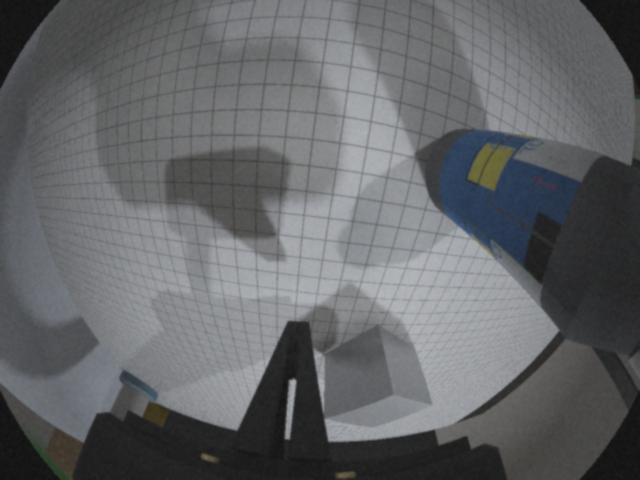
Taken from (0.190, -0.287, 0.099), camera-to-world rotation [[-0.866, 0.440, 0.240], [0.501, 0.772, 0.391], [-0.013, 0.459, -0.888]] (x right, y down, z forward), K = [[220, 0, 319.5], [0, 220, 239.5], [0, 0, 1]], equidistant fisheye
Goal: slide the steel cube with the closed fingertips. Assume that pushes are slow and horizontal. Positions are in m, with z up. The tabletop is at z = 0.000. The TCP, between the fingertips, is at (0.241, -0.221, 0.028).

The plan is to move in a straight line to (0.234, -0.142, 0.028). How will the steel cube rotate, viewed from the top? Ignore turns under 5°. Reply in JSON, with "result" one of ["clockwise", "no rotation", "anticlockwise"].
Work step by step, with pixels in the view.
The push goes from (298, 324) to (370, 380).
In the view, it goes mostly right.
The center of mass is at (376, 382).
The push's line passes through the center of mass.
Pushing right, through the center of mass, slides it with almost no turn.
Answer: {"result": "no rotation"}
